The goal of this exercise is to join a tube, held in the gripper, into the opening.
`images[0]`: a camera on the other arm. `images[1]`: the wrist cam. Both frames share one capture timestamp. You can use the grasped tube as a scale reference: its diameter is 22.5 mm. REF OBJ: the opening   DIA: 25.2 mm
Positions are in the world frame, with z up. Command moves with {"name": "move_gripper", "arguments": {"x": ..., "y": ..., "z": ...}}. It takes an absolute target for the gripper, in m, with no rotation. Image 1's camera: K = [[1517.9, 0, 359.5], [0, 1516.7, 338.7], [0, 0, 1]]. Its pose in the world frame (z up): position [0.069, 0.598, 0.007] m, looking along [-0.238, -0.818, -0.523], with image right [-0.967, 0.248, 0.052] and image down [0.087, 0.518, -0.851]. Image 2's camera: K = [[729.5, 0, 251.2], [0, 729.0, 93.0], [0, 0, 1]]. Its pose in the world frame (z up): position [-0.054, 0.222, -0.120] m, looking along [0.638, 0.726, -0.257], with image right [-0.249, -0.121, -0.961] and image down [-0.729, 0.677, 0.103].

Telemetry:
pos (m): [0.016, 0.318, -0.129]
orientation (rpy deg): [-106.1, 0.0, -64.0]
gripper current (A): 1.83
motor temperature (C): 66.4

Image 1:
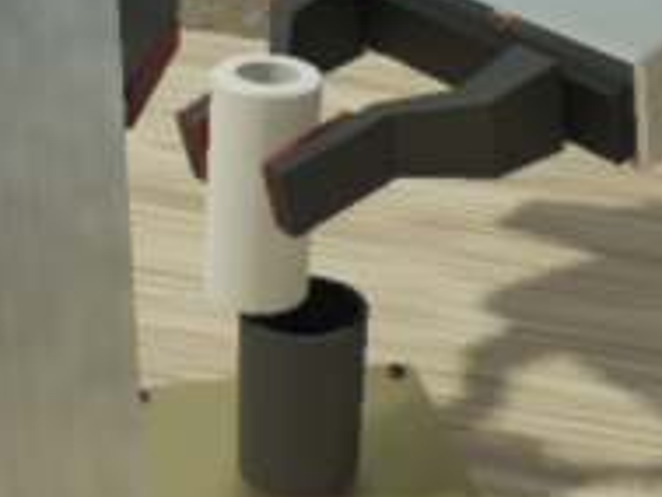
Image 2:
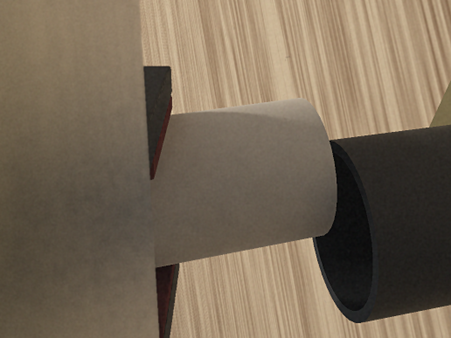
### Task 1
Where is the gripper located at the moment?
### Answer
[0.016, 0.318, -0.129]
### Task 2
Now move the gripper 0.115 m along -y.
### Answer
{"name": "move_gripper", "arguments": {"x": 0.016, "y": 0.203, "z": -0.129}}
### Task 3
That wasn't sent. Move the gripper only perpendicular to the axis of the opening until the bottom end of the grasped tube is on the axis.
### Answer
{"name": "move_gripper", "arguments": {"x": 0.006, "y": 0.322, "z": -0.129}}
